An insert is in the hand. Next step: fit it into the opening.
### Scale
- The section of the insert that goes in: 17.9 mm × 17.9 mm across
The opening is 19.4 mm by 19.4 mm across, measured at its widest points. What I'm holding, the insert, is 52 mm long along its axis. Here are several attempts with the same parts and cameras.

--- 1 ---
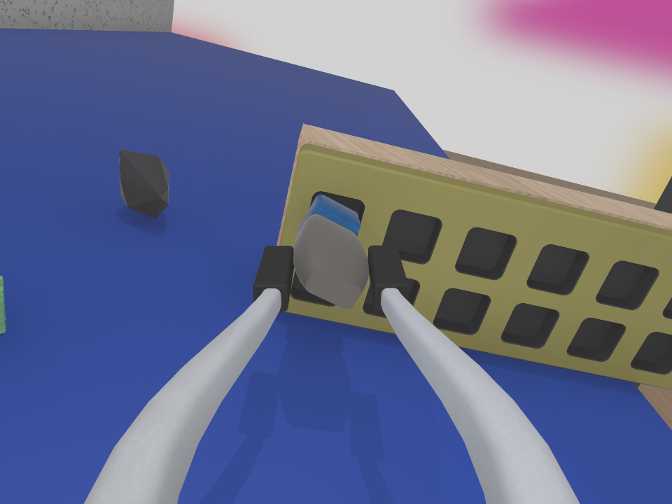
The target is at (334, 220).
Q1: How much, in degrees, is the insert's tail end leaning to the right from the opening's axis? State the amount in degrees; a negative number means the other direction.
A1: 2
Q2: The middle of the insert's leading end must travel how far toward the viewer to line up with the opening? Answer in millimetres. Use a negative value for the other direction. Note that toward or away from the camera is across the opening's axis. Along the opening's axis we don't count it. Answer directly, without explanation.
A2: 0.6
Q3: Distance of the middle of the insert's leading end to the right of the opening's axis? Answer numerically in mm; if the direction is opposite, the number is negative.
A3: -2.4
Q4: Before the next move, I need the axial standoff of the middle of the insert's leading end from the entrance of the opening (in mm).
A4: 0.5 mm

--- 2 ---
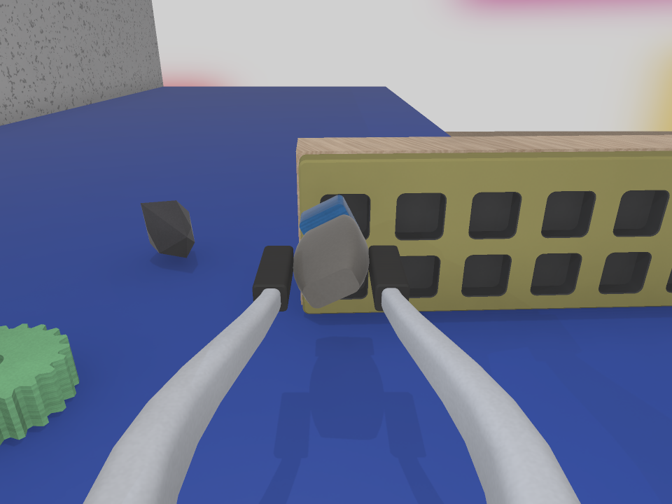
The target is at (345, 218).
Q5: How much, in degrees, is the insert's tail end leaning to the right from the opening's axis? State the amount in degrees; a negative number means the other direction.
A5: -2
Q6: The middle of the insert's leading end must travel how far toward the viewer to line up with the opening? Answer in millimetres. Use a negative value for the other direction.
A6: -3.3
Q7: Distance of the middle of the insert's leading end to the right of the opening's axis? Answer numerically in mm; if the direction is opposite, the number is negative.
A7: -5.9
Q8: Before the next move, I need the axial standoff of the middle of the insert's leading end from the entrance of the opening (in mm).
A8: 12.0 mm

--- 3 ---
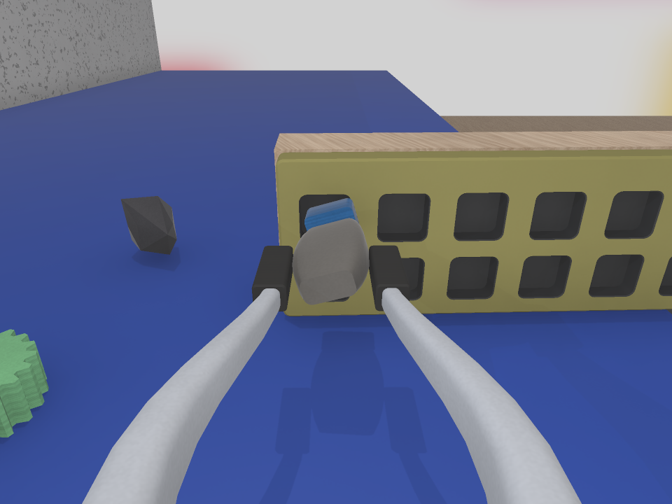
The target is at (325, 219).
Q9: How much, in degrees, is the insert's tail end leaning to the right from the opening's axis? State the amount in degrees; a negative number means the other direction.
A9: -4
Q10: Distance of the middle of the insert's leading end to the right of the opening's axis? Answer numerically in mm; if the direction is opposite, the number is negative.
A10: 3.7
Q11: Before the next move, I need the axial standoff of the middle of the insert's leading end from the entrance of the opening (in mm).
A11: 5.5 mm

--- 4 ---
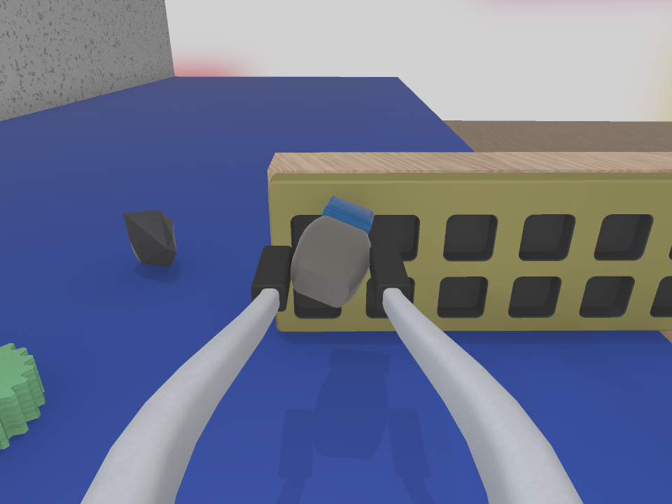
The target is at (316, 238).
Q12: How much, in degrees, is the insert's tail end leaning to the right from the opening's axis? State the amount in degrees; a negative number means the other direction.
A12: -9
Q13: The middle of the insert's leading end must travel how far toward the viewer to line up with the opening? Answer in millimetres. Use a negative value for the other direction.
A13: -9.1
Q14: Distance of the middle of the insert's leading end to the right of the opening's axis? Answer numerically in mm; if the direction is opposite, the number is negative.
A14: 11.2
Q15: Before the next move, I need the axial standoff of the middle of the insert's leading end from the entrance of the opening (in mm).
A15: 6.2 mm

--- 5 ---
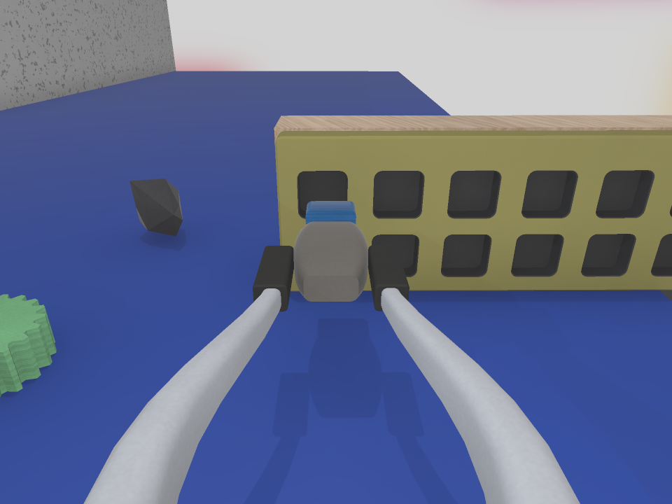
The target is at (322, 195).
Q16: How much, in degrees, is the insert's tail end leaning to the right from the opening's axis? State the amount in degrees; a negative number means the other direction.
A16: 0
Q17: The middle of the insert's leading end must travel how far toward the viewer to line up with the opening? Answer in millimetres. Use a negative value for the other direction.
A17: 5.5
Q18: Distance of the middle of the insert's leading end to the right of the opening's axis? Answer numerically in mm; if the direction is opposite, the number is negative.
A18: 3.5
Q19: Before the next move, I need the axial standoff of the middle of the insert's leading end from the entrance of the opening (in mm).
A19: 16.0 mm

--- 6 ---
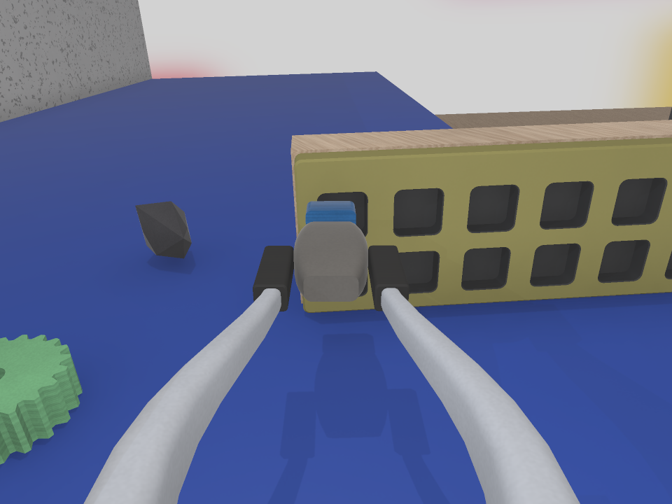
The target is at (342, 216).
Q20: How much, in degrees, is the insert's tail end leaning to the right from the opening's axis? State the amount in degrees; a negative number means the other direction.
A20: -3
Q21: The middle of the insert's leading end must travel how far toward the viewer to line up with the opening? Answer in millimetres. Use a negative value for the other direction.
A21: -2.6
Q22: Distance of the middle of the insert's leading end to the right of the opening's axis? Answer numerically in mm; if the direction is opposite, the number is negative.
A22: -5.1
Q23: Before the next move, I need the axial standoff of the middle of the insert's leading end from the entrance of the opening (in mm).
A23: 10.8 mm

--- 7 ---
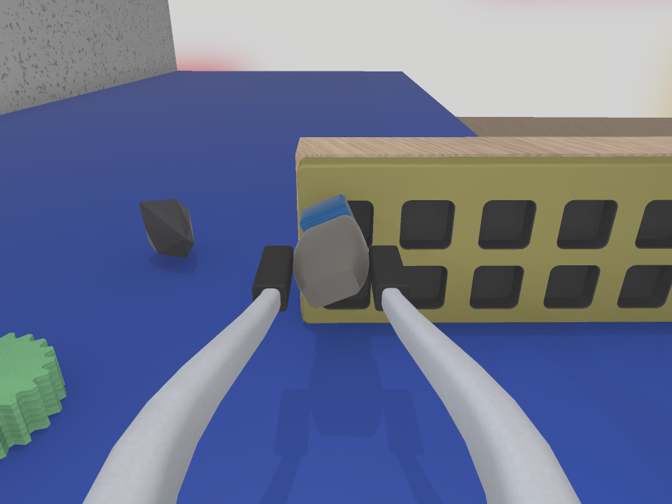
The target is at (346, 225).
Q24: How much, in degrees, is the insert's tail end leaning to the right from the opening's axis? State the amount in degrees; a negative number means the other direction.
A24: 0
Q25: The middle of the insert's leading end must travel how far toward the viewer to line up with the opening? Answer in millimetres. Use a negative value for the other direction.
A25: -2.3
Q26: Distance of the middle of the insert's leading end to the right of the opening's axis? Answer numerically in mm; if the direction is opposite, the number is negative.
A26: -6.0
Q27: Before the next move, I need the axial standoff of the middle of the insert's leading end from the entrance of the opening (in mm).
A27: 0.5 mm

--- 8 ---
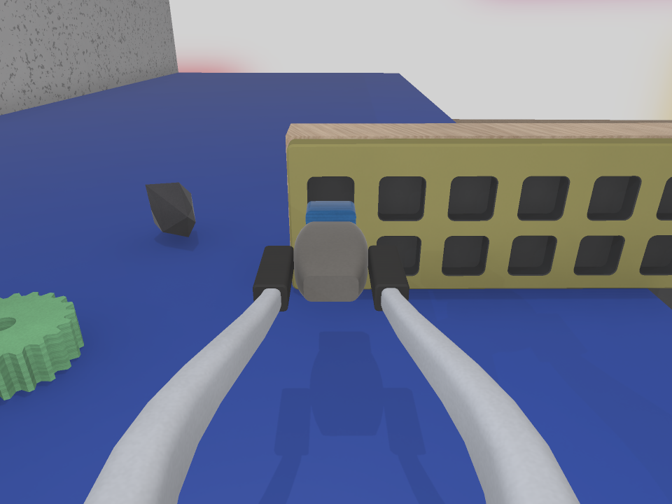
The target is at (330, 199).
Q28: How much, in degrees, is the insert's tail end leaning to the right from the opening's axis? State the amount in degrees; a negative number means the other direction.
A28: 0
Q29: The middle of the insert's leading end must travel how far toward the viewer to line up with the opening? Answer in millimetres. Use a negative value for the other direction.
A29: 0.0
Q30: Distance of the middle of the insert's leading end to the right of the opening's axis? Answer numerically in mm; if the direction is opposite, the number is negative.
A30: 0.0
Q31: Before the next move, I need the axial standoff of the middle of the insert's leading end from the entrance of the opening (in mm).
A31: 27.9 mm
